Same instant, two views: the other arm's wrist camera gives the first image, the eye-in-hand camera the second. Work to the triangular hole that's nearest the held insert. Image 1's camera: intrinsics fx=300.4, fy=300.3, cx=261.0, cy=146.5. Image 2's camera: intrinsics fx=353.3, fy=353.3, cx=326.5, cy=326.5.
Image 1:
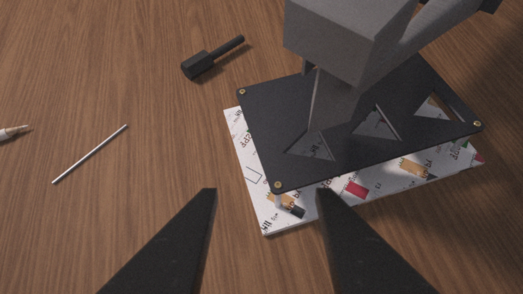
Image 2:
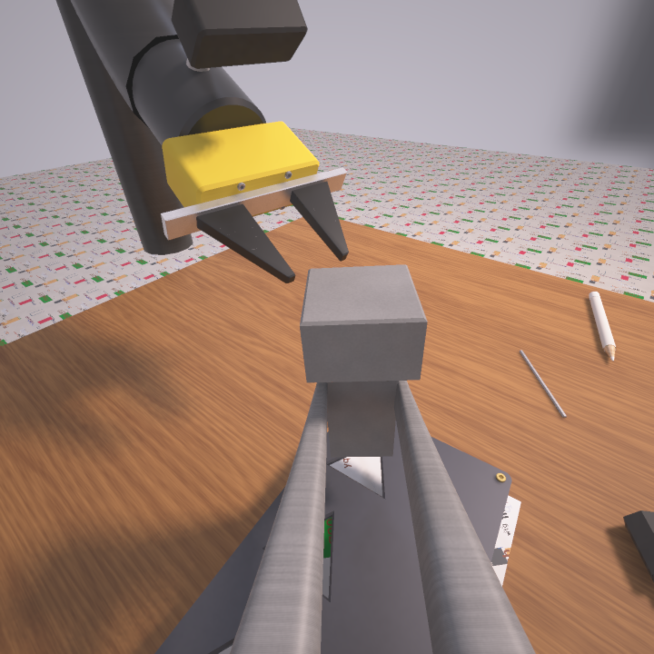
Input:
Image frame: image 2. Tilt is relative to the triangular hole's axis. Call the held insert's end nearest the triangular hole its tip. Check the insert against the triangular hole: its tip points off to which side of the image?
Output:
Right

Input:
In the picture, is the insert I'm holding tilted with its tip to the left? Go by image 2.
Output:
No

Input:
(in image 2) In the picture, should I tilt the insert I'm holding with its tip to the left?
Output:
Yes

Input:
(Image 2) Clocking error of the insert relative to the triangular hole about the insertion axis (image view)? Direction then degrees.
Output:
CCW 32 deg

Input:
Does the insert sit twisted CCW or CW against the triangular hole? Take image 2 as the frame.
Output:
It sits twisted 32° CCW.

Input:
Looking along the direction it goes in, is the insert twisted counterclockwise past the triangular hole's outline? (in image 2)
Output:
Yes.

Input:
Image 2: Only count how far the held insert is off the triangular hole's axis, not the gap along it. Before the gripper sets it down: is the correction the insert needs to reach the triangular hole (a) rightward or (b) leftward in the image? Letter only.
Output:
a

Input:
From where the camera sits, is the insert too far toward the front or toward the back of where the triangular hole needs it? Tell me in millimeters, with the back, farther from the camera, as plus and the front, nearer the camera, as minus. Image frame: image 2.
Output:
-5.5 mm

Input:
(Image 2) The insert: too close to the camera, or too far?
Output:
Too close

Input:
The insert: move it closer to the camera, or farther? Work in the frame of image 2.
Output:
Farther
